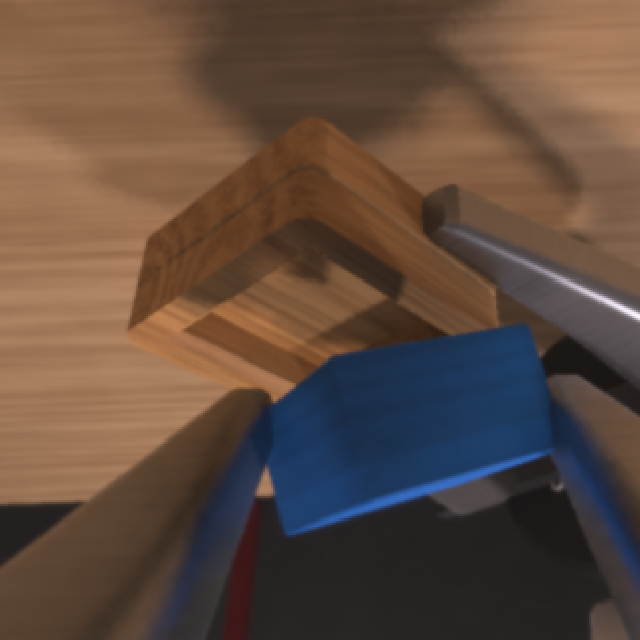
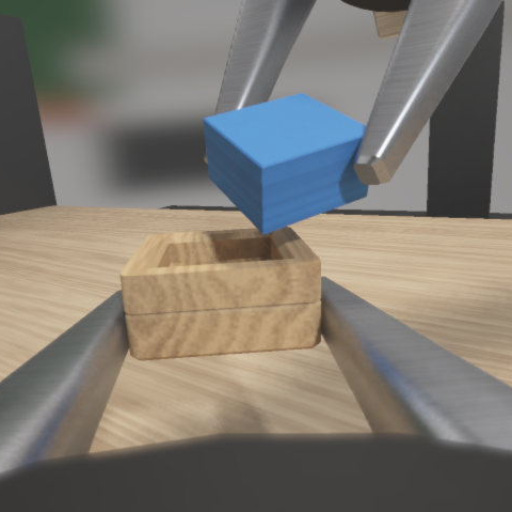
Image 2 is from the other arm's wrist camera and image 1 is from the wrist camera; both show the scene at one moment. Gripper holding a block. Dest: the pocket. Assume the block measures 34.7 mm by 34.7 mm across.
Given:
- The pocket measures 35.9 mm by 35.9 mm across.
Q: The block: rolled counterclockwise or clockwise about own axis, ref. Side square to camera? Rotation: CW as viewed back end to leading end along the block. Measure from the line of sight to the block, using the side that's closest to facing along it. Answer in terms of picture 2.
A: Counterclockwise
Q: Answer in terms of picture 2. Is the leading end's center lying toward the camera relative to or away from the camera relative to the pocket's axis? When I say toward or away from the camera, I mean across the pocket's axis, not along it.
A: Away
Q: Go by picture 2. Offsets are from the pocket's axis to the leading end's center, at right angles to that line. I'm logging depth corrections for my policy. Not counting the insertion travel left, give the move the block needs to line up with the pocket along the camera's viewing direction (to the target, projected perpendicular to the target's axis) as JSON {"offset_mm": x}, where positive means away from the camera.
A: {"offset_mm": -4.0}
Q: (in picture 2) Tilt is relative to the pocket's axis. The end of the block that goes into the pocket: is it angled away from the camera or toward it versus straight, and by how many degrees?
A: Away from the camera, 26°
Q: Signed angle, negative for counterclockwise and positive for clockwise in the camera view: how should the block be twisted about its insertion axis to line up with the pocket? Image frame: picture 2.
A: 23°
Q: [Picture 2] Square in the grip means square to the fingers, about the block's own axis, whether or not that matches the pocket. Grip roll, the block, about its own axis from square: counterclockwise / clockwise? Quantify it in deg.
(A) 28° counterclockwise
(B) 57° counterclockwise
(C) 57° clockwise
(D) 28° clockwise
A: D
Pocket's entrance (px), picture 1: (316, 341)
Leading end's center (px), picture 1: (386, 371)
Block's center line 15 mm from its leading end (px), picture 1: (412, 459)
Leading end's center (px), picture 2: (284, 188)
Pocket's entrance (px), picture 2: (219, 246)
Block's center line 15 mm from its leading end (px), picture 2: (284, 142)
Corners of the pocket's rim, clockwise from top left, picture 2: (168, 238), (270, 231), (287, 257), (153, 266)
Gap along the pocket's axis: 0.0163 m
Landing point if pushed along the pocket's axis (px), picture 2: (285, 240)
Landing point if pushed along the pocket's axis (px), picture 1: (387, 291)
